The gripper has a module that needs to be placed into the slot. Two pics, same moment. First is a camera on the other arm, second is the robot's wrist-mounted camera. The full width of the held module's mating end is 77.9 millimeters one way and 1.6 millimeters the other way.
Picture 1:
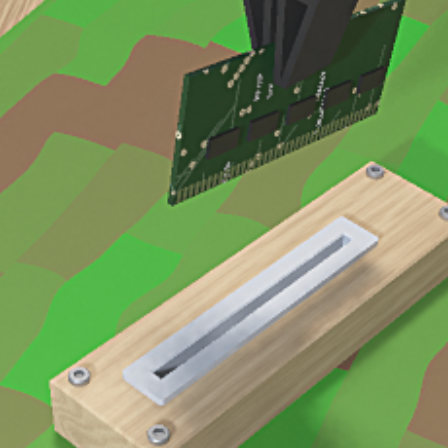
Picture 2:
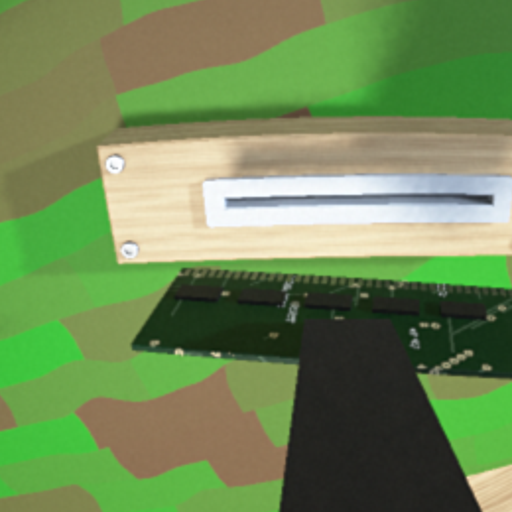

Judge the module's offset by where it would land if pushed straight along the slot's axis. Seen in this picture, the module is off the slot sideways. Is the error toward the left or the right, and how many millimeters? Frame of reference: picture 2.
Toward the left, 6.1 mm
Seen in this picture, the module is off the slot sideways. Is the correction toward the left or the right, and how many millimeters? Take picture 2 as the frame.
Toward the right, 6.1 mm
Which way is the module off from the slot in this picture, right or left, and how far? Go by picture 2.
Left, 6.1 mm
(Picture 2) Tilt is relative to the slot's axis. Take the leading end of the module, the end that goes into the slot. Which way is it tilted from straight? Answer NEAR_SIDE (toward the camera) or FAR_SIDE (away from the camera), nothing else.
FAR_SIDE
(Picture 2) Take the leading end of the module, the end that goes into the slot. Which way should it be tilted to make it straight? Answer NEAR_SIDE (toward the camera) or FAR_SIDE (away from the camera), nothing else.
NEAR_SIDE
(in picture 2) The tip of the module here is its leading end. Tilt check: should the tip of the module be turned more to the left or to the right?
left
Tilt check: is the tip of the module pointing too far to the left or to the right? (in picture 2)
right
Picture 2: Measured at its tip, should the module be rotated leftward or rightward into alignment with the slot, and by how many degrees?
Leftward, 7.0°
